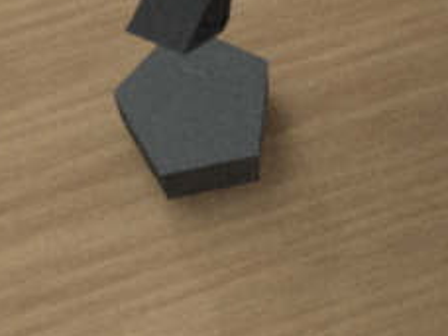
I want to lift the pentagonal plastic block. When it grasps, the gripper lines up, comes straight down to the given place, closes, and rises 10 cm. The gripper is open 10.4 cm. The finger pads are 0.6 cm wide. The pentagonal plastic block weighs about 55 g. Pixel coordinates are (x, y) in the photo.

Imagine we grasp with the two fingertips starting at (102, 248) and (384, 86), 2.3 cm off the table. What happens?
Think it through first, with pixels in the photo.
Way in: clear.
The fingers overlap it by 1.5 cm from their tips.
They meet a corner or a slope.
That's too steep for friction to hold.
Answer: It slips out as the fingers close.
